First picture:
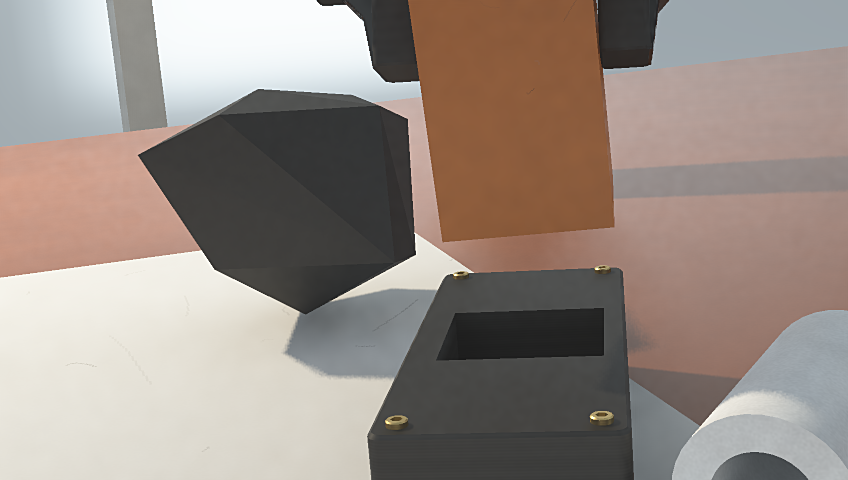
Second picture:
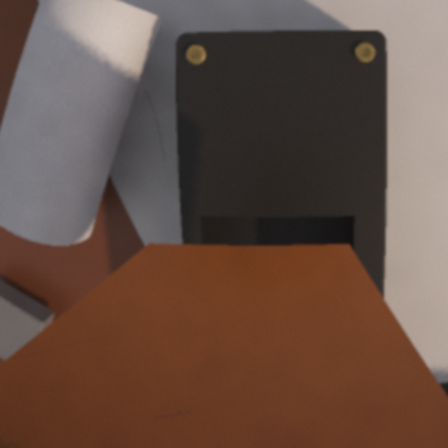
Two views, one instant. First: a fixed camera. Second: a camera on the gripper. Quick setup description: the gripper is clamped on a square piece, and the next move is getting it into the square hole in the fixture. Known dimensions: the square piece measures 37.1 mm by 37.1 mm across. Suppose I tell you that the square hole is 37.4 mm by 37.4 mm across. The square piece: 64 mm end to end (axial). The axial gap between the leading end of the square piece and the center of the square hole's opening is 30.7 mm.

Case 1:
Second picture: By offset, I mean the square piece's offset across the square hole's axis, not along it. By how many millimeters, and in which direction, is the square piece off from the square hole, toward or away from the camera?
2.3 mm toward the camera

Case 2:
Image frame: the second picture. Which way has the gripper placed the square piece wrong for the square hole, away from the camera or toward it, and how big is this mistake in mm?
Toward the camera, 2.3 mm.

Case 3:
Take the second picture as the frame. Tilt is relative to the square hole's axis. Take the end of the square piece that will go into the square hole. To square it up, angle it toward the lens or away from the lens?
Toward the lens

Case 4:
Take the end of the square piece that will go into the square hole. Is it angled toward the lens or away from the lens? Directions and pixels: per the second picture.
Away from the lens
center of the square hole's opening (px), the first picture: (524, 332)
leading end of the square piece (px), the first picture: (531, 207)
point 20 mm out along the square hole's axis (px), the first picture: (519, 250)
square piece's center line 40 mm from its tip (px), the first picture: (511, 34)
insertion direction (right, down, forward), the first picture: [0.08, 0.97, 0.22]
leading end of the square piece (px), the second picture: (250, 337)
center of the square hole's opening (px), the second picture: (278, 287)
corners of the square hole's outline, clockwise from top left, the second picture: (200, 215), (354, 215), (352, 348), (209, 347)
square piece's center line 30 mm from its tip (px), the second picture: (239, 421)
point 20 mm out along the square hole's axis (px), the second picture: (274, 324)
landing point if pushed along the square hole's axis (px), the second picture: (262, 276)
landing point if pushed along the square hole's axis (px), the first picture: (539, 336)

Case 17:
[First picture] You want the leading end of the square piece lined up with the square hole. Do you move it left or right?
left

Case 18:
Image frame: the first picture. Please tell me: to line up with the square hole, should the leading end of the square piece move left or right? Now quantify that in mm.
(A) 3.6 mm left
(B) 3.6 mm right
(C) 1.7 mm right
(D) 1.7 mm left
A
